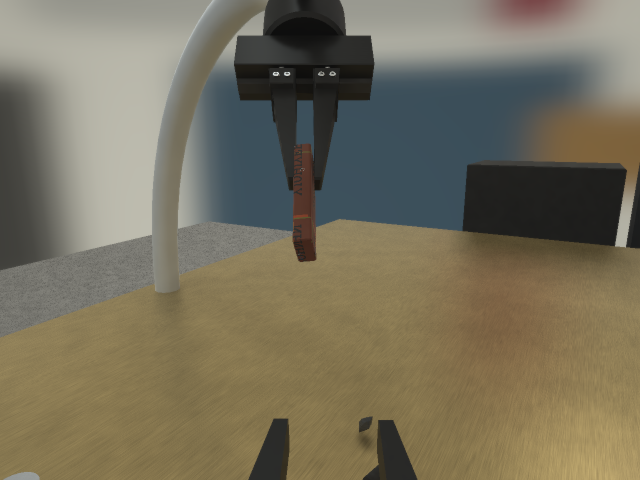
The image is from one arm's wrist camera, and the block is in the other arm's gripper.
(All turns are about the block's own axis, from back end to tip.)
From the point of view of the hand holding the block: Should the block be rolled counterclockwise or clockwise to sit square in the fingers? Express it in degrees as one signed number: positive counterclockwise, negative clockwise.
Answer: 7
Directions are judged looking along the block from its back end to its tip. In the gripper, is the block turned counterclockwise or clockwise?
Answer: clockwise
